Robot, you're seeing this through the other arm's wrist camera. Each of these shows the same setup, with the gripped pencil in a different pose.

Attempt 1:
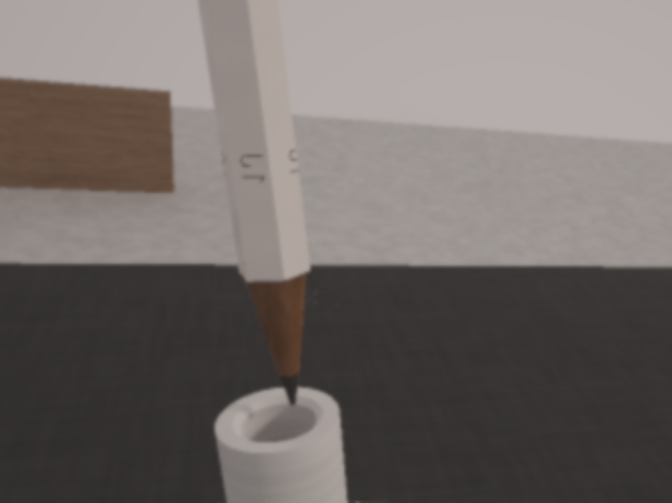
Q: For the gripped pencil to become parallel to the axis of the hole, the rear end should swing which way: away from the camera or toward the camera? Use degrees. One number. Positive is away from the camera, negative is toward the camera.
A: -4.6
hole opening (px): [278, 417]

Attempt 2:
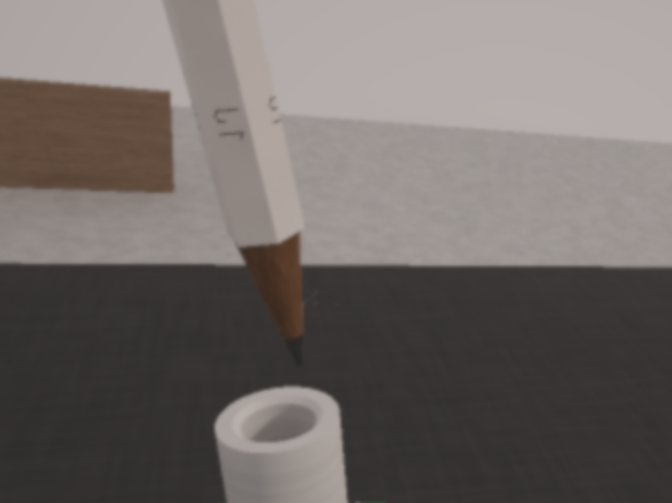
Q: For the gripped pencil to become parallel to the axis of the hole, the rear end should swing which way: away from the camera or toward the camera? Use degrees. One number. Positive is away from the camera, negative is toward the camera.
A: 4.1
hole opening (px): [278, 417]

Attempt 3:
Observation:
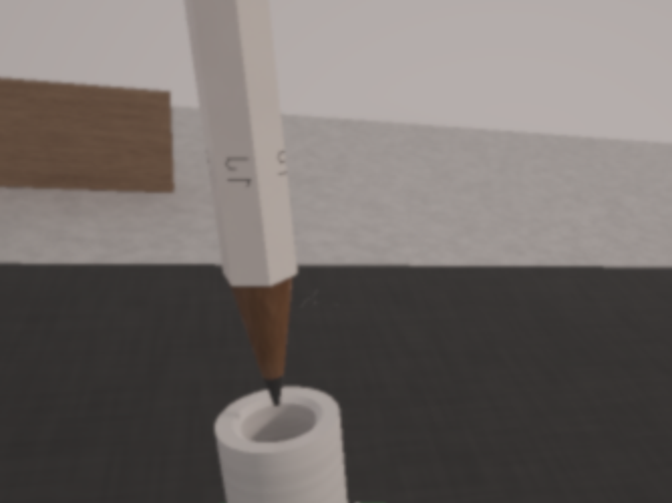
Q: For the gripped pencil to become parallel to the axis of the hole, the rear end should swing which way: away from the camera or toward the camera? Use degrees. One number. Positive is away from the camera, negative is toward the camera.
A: 0.0
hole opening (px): [278, 417]

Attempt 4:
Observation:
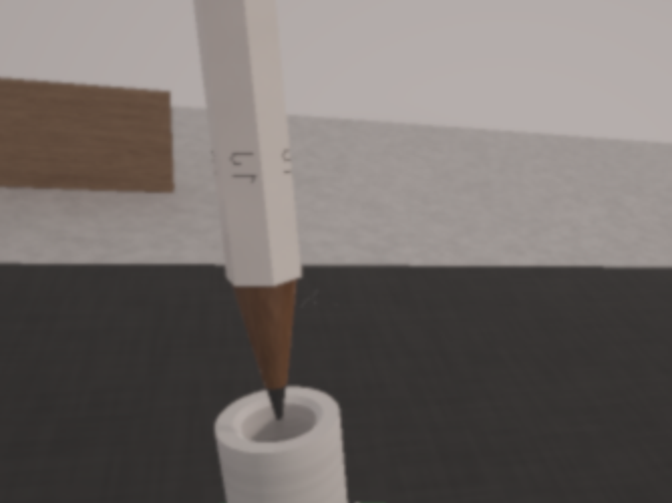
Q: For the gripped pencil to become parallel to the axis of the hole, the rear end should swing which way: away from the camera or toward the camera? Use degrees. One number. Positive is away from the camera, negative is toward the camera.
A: -7.2
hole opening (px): [278, 417]

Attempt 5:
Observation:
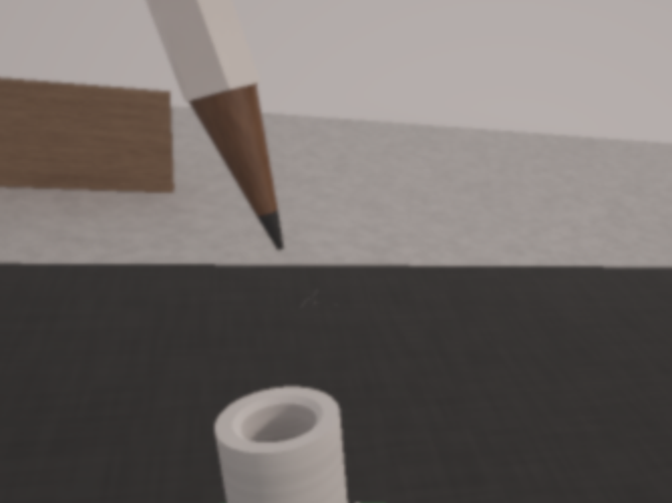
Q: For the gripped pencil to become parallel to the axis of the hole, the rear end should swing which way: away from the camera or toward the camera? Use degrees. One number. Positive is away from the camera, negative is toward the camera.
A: -8.9
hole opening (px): [278, 417]

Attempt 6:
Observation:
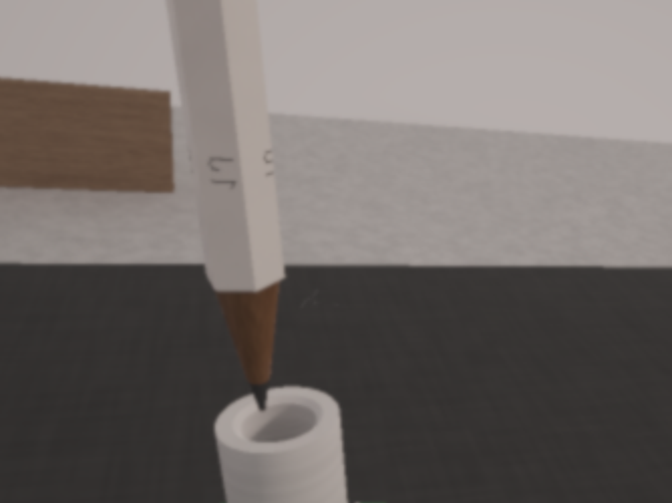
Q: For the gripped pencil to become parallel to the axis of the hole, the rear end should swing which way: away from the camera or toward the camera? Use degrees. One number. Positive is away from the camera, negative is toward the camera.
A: 3.0
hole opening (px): [278, 417]

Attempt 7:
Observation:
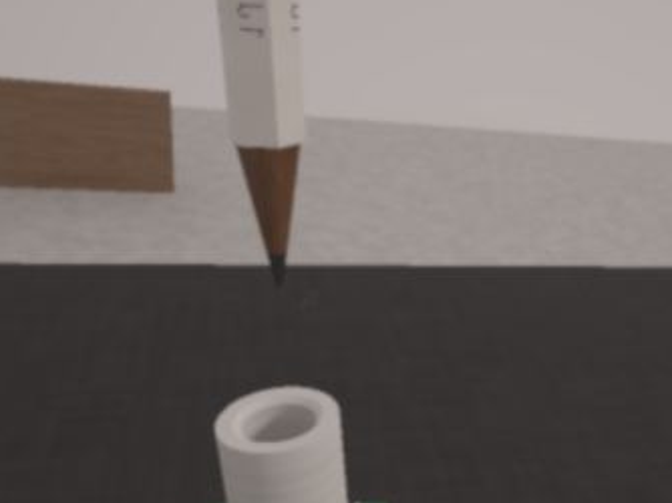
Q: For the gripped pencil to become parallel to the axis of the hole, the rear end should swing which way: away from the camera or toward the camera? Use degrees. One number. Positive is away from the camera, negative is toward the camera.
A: 1.0
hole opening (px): [278, 417]

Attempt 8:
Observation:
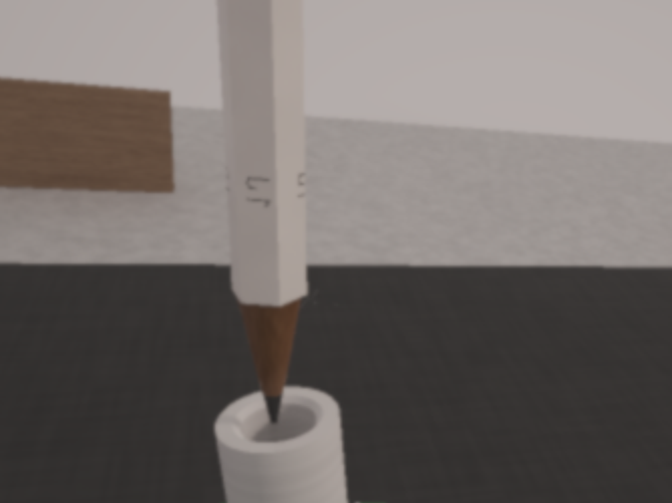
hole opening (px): [278, 417]
